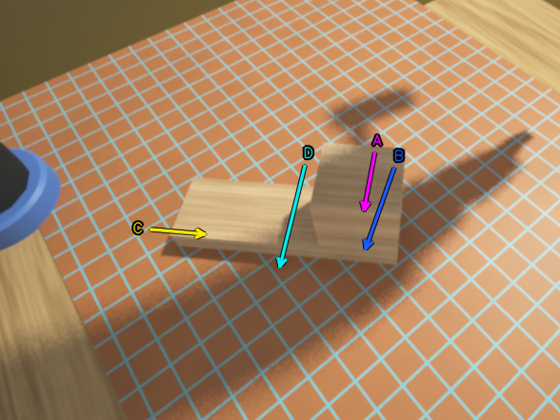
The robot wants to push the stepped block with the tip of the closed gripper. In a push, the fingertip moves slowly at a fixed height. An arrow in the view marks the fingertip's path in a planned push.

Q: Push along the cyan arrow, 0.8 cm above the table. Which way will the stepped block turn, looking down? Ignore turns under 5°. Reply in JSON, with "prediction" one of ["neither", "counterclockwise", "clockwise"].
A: {"prediction": "counterclockwise"}
